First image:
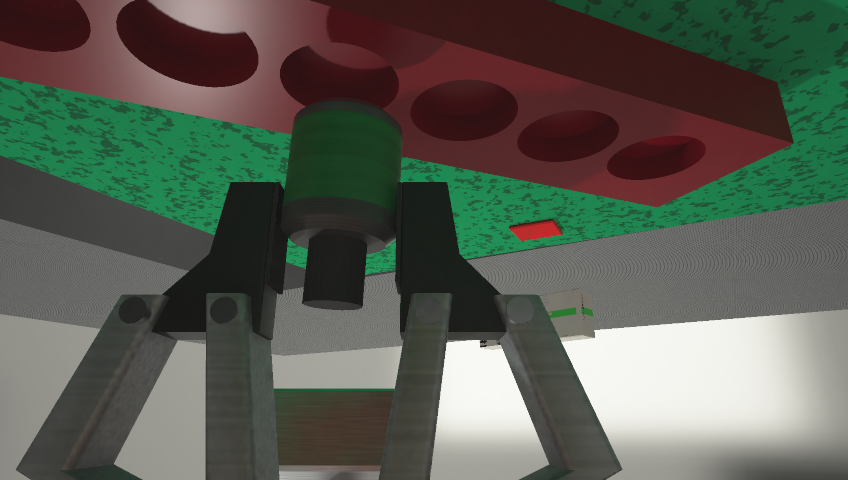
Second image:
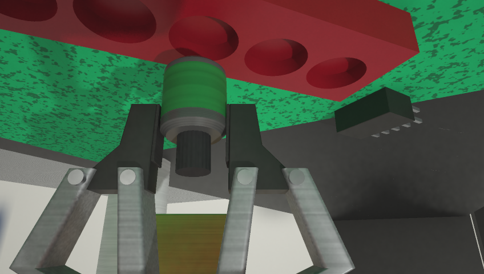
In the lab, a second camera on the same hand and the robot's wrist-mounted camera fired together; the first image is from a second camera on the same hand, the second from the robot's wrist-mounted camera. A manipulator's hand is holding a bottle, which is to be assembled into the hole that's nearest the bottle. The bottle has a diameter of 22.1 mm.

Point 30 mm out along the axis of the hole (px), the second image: [200, 115]
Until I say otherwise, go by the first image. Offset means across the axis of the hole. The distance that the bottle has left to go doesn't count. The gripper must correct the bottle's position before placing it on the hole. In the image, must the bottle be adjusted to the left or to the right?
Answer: To the left
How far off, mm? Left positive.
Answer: -2.4 mm
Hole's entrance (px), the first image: [340, 83]
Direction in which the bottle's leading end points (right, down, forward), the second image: [-0.04, -0.92, 0.39]
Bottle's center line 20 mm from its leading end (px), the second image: [194, 120]
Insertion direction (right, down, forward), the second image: [0.00, -0.94, 0.34]
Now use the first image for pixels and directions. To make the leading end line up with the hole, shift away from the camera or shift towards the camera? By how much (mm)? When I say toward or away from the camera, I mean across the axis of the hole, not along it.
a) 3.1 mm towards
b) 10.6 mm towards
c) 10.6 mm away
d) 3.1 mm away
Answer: d
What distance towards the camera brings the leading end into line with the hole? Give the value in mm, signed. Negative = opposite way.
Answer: -3.1
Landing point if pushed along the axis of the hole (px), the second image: [197, 45]
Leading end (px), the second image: [195, 71]
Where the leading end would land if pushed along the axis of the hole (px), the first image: [352, 75]
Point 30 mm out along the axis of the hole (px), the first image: [332, 210]
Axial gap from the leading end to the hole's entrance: 11.3 mm
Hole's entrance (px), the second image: [204, 40]
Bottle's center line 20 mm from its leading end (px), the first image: [341, 213]
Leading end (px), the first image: [349, 121]
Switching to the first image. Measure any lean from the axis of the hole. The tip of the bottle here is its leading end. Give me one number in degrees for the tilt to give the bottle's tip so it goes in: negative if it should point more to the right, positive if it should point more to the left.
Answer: +1.8°
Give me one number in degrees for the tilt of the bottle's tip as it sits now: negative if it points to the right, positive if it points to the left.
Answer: -1.8°
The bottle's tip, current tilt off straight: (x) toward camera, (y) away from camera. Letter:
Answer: x
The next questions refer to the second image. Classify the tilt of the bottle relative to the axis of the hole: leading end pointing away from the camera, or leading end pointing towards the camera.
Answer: Away
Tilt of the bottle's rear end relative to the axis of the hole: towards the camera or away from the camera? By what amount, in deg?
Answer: 3.4° towards
